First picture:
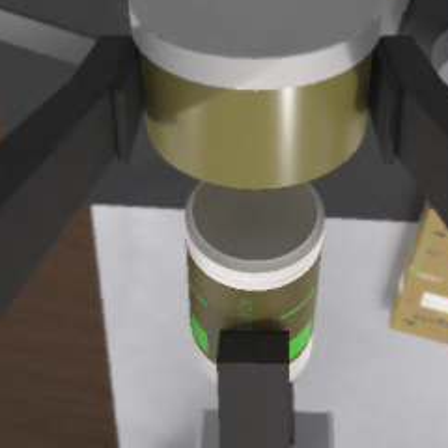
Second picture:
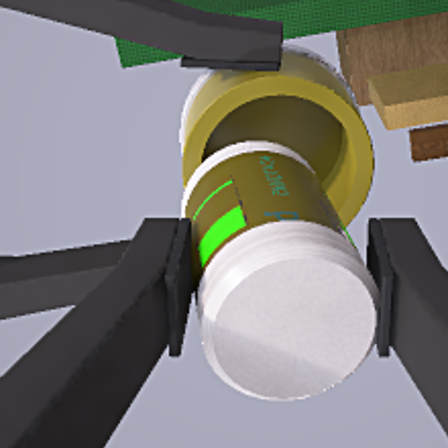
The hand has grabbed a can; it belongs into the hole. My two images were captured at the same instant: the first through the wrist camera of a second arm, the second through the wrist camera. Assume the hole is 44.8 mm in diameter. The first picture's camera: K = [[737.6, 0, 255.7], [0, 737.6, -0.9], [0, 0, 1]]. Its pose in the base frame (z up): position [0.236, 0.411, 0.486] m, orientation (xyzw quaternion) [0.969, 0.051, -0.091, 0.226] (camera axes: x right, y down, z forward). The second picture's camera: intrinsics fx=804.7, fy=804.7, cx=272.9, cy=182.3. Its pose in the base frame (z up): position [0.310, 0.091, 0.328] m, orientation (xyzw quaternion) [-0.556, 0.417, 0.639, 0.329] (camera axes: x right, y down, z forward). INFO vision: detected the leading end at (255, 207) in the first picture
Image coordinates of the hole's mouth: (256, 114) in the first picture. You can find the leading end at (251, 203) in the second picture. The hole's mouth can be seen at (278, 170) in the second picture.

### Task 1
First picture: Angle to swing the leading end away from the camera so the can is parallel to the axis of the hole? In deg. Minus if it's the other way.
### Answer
6
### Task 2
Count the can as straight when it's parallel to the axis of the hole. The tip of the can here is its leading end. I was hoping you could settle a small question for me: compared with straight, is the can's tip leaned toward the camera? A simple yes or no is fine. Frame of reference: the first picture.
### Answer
Yes
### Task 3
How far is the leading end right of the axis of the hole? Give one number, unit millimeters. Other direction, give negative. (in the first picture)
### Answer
-0.3
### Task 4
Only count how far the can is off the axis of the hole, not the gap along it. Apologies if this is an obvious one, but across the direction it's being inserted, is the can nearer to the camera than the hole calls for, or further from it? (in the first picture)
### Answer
nearer
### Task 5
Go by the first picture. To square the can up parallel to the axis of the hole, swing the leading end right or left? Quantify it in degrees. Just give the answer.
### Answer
1° left
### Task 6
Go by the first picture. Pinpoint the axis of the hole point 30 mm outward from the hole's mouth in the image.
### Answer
(256, 203)
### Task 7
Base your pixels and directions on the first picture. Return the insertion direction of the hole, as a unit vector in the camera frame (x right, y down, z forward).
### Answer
[0.00, -0.88, -0.47]
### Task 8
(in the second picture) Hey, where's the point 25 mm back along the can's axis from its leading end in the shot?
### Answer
(267, 249)
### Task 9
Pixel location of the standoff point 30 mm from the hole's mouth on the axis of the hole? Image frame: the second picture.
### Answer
(287, 213)
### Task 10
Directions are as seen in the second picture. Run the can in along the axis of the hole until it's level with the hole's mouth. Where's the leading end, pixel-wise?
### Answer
(248, 170)
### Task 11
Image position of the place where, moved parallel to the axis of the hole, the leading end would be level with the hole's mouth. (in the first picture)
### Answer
(254, 136)
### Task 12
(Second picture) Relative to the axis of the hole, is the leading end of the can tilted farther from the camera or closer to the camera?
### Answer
Closer
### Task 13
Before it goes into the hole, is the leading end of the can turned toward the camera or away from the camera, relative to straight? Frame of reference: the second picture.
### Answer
toward
